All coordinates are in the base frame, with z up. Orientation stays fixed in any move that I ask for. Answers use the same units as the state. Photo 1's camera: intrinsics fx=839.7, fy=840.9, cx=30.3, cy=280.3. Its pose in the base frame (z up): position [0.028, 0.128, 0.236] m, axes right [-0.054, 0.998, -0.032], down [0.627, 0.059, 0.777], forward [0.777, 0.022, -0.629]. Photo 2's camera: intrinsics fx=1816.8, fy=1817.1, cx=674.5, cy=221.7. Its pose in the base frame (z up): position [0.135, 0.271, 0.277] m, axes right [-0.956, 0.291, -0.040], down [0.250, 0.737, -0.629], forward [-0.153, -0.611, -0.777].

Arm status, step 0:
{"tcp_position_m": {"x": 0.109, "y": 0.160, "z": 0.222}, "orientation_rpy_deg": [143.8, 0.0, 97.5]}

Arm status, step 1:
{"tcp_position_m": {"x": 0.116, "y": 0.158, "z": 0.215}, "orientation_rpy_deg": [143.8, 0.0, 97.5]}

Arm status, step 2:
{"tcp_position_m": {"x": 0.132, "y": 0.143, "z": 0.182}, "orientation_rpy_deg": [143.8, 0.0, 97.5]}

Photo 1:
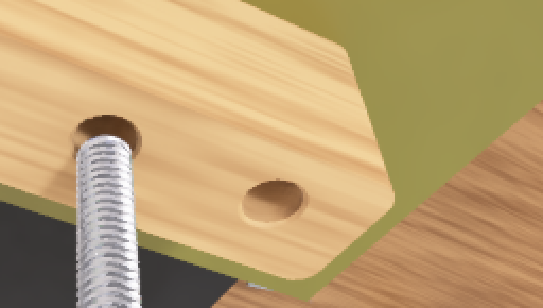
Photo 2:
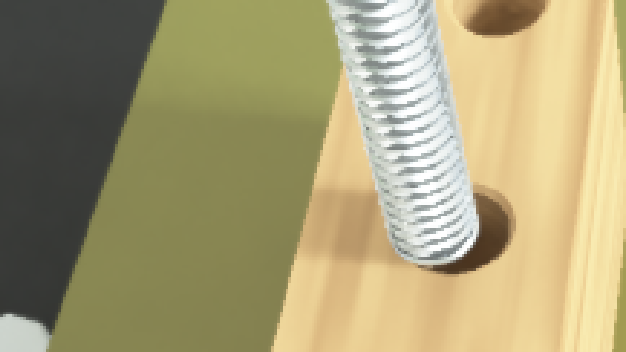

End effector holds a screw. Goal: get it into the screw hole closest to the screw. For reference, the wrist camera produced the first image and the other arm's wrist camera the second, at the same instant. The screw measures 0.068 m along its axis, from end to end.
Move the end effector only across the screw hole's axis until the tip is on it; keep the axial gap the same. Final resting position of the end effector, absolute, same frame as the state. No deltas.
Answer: {"x": 0.130, "y": 0.143, "z": 0.182}
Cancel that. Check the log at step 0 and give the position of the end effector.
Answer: {"x": 0.109, "y": 0.160, "z": 0.222}
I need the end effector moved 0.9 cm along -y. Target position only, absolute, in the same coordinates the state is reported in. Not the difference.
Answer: {"x": 0.132, "y": 0.134, "z": 0.182}
